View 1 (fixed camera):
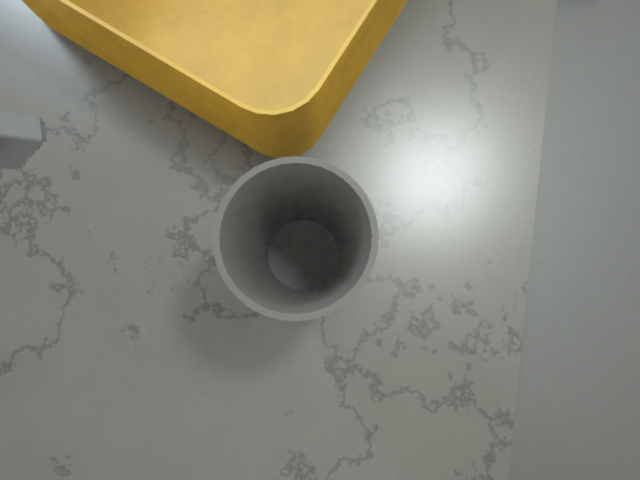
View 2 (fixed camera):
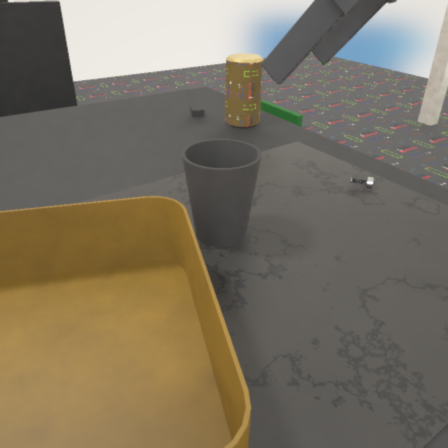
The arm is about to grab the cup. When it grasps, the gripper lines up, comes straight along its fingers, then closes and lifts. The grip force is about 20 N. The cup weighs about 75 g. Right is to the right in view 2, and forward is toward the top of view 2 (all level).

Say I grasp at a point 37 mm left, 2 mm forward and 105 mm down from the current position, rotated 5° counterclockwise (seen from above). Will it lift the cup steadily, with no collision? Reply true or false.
false
